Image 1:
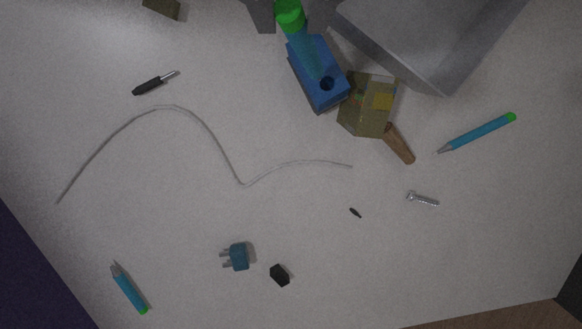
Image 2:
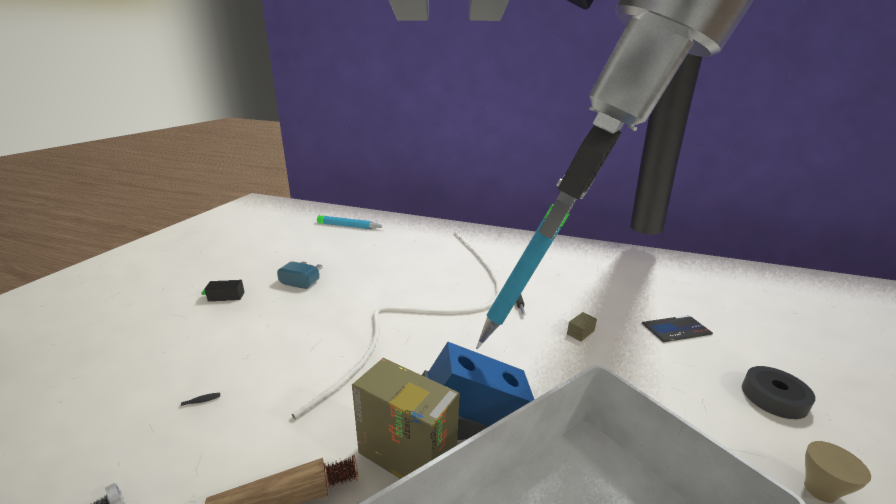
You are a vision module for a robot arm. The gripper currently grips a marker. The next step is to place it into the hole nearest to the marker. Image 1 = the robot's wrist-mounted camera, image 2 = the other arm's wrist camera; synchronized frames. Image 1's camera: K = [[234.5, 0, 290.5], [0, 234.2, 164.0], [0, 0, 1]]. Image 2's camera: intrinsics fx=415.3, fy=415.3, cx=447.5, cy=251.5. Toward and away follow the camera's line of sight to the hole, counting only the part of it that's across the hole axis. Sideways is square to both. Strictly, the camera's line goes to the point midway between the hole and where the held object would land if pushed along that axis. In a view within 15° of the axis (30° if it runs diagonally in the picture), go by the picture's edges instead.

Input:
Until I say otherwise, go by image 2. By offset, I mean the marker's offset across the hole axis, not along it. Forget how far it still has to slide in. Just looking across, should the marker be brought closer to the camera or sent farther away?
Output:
closer

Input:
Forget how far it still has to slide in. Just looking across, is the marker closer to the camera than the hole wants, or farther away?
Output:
farther away

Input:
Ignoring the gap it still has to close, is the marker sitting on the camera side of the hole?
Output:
No

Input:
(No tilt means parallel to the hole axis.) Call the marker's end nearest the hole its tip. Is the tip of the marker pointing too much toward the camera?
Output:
Yes

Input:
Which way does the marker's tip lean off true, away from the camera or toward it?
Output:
Toward

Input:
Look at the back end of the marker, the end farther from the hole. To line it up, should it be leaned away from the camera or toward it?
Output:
Toward it
